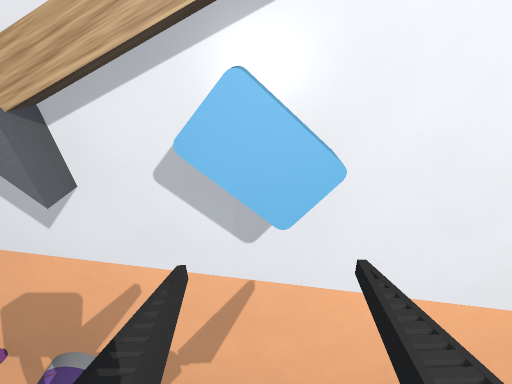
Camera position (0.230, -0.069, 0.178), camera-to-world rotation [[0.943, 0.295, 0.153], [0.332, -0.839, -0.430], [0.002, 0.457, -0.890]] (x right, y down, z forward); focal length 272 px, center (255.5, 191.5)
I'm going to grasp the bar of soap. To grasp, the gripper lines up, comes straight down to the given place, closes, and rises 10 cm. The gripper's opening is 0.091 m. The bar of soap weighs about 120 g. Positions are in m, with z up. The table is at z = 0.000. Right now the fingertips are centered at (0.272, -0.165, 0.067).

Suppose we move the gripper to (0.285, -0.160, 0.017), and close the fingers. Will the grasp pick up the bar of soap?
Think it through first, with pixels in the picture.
Open fingertips: (221, 221) and (351, 216)
Their height above the table: 0.017 m
Way in: clear.
The fingers overlap it by 0.010 m from their tips.
They only catch its edge, so the first finger pushes it aside.
Answer: No.

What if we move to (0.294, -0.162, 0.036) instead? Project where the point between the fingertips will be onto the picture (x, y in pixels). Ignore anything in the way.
(301, 240)

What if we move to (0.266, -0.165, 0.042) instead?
(259, 238)

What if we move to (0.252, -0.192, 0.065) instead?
(221, 290)
